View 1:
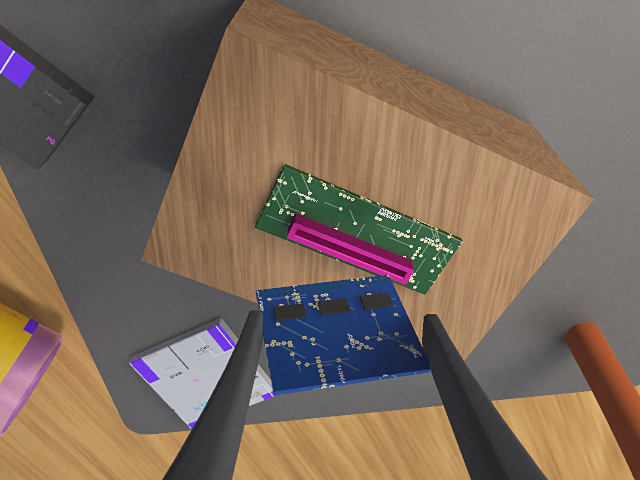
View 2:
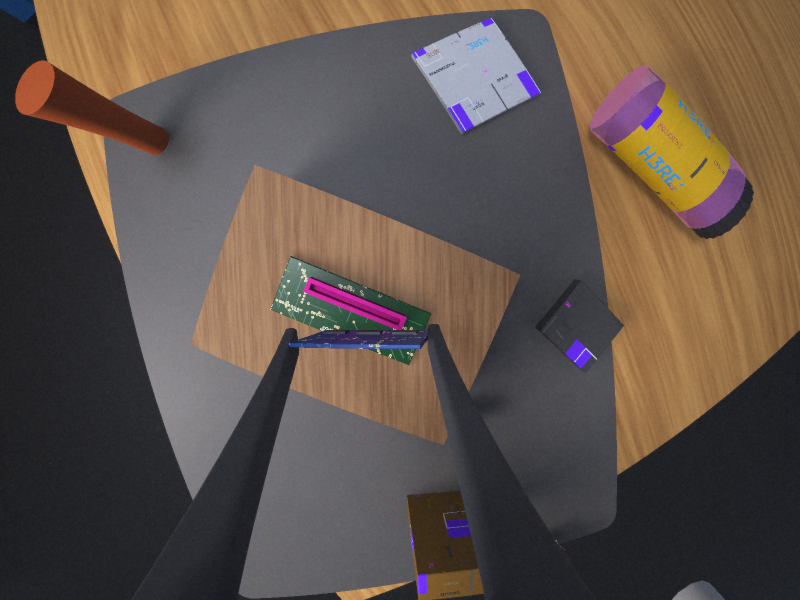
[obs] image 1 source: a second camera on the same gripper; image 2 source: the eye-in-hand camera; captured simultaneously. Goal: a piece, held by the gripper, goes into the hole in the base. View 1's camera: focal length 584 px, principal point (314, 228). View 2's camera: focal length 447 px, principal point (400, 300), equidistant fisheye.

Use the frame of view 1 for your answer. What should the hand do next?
Swing the piece's back end 12° to the left and 6° nearer to the camera, pivoting on its leading end. Roll it 24° clockwise, as seen from its back end. Move the piece 10.4 mm to the right and 8.4 mm further from the camera. Then slide it straight in.
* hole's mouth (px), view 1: (351, 254)
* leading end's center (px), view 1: (323, 283)
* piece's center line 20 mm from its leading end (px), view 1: (336, 326)
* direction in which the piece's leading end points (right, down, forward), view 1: [-0.20, -0.58, 0.79]
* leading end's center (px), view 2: (378, 331)
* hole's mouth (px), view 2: (355, 304)
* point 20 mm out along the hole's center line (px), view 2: (352, 310)
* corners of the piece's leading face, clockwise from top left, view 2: (327, 329), (431, 329), (431, 333), (328, 333)
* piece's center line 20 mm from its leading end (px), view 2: (367, 337)
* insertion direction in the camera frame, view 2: [-0.05, -0.12, 0.99]
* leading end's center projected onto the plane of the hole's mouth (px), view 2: (378, 319)
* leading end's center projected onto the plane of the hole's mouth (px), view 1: (323, 236)
